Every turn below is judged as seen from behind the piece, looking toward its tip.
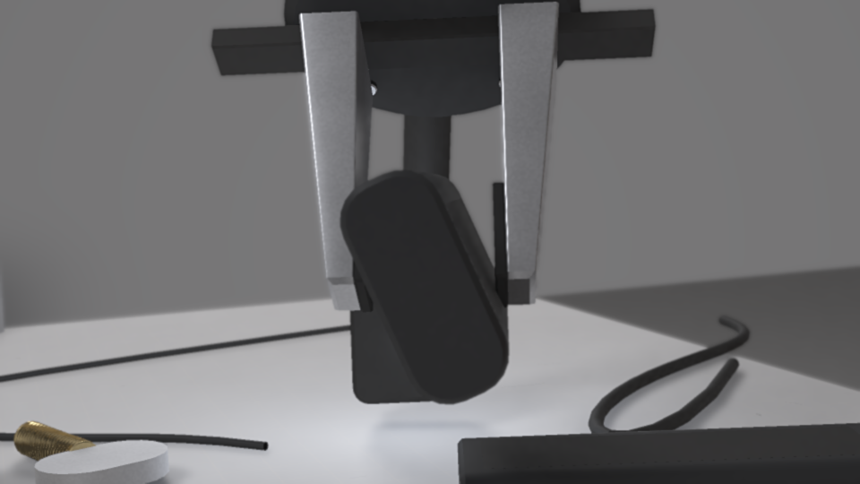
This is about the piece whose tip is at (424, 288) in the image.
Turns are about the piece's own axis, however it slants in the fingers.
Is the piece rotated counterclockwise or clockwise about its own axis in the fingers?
Clockwise
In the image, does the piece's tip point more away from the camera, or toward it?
Toward
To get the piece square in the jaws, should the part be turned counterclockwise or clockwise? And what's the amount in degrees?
Counterclockwise, 23°
